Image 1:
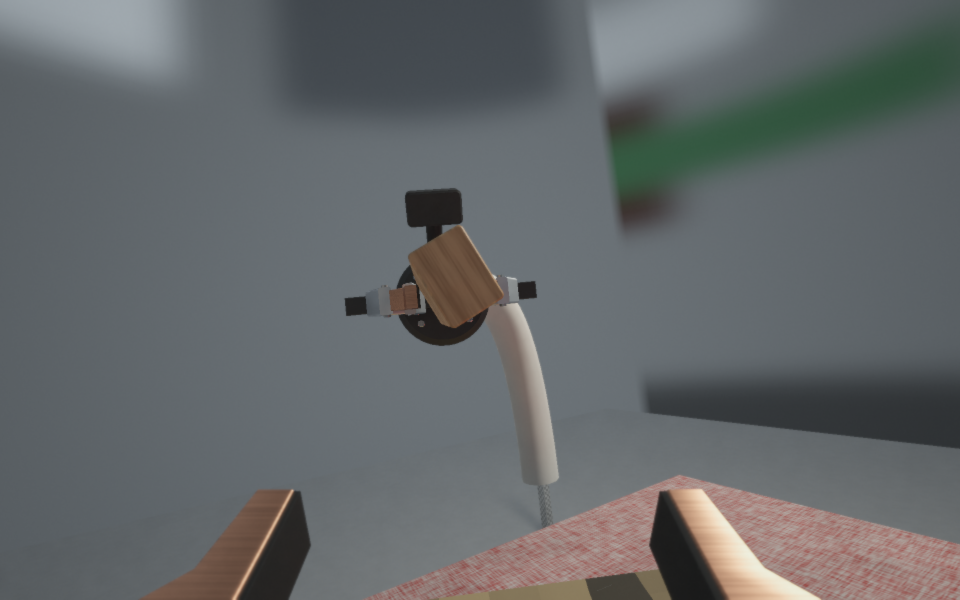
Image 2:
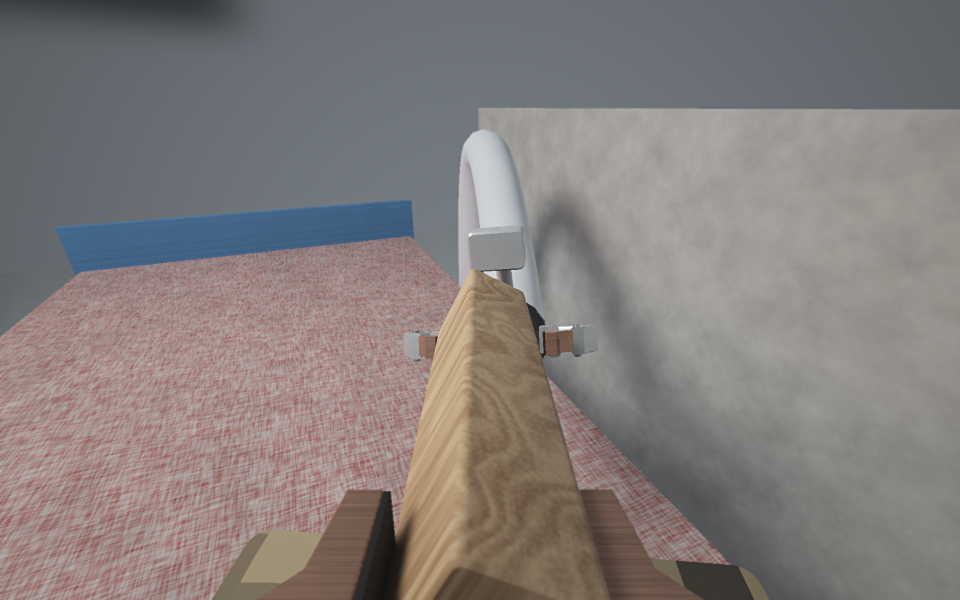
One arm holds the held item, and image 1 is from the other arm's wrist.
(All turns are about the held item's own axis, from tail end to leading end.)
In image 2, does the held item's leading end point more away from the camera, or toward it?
away
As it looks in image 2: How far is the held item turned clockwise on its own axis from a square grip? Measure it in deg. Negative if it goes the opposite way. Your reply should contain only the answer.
26
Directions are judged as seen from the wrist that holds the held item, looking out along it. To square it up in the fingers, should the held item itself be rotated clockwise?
no
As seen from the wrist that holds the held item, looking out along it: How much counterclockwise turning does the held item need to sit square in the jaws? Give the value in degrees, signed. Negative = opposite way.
26
